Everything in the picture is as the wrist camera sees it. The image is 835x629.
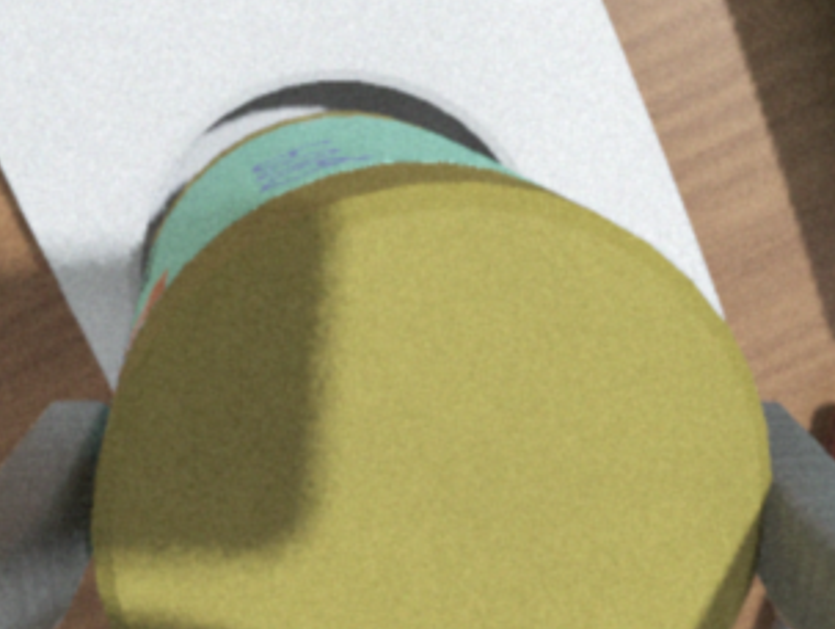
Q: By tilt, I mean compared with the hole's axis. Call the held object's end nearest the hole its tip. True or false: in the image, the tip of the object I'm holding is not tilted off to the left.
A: False

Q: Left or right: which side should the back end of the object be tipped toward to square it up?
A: Left

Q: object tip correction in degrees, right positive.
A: 9

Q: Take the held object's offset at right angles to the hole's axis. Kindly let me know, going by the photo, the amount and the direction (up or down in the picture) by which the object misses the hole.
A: Down, 2.5 mm

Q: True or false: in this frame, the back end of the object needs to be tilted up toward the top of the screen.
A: False

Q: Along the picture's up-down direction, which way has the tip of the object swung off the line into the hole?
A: Downward

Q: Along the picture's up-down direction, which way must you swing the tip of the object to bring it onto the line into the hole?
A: Upward
